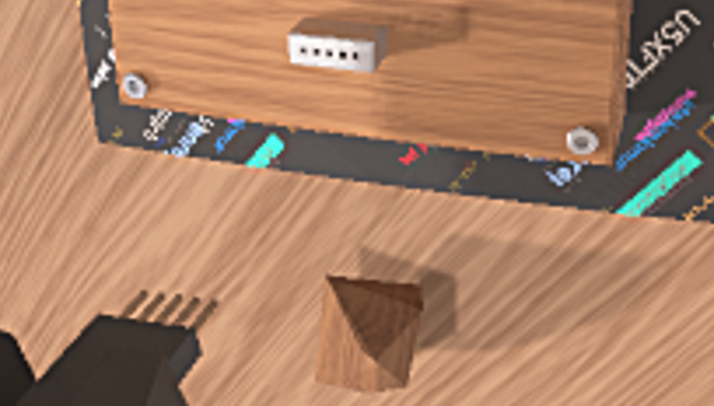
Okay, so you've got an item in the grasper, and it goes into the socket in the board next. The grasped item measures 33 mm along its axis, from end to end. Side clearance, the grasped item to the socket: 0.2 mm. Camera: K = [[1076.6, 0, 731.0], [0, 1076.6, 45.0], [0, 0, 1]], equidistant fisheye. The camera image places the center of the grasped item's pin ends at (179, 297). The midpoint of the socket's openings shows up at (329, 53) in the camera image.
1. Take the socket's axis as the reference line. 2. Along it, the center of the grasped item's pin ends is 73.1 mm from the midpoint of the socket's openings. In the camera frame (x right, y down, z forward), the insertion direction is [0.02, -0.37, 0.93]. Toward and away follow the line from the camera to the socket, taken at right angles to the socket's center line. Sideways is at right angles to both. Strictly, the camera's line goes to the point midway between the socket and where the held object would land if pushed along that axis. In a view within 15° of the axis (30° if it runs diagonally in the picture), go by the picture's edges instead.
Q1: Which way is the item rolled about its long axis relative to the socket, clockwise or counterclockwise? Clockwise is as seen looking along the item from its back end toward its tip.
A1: Counterclockwise
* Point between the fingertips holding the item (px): (90, 390)
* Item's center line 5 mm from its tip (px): (160, 320)
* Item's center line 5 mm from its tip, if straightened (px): (161, 321)
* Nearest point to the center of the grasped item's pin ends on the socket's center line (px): (126, 284)
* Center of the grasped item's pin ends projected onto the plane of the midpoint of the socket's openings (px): (369, 59)
